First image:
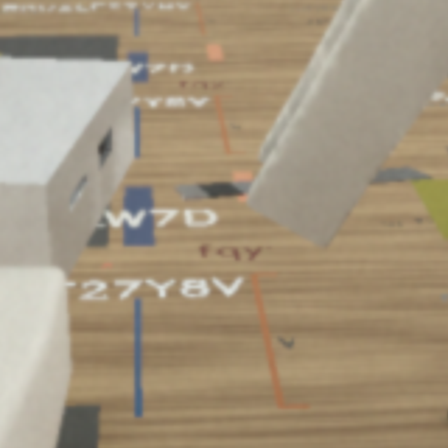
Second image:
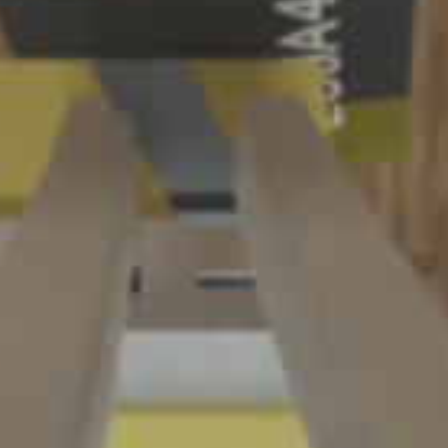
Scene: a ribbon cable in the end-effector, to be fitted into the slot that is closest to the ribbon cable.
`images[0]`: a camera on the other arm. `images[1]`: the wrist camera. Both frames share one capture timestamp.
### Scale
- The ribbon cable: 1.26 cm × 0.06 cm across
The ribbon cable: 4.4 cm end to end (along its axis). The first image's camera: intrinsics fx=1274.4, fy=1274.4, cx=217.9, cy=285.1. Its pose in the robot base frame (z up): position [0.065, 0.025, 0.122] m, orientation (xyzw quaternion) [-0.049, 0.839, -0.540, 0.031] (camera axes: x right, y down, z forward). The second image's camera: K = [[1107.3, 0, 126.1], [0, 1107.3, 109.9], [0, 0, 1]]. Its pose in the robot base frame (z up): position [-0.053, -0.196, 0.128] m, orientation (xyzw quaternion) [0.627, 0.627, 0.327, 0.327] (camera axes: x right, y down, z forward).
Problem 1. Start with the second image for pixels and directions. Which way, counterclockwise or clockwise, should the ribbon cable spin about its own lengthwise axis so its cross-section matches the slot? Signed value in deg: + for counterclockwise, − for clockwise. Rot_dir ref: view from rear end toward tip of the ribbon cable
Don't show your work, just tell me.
11

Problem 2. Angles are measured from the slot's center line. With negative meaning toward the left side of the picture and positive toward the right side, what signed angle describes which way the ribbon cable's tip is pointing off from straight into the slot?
+17°

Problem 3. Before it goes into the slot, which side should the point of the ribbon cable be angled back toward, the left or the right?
It should be angled back toward the left.

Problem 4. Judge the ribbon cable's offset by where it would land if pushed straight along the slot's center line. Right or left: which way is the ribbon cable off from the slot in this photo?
It's off to the left.

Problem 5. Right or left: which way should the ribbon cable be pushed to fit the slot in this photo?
It should be pushed to the right.

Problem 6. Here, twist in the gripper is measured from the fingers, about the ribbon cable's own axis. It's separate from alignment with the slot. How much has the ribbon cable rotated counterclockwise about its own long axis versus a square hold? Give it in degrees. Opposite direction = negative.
-11

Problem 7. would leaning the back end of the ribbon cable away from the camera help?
yes
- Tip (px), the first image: (179, 193)
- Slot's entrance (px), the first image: (79, 189)
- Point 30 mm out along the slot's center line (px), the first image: (253, 197)
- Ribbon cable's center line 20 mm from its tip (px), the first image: (291, 183)
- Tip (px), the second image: (221, 223)
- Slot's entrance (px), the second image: (241, 280)
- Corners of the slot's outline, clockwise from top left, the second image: (198, 275), (283, 275), (284, 286), (199, 286)
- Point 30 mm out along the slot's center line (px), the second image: (259, 186)
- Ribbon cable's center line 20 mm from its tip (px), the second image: (187, 158)
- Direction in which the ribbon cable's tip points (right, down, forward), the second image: [0.31, 0.53, 0.79]
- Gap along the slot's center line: 16.7 mm
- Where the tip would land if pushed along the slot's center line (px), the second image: (214, 272)
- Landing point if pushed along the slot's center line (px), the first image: (84, 189)

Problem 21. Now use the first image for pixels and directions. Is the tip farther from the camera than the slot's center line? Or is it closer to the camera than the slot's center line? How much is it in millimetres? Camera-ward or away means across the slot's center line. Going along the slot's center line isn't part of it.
4.5 mm farther

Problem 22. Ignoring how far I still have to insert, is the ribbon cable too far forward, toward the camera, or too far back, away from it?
It's too far back.
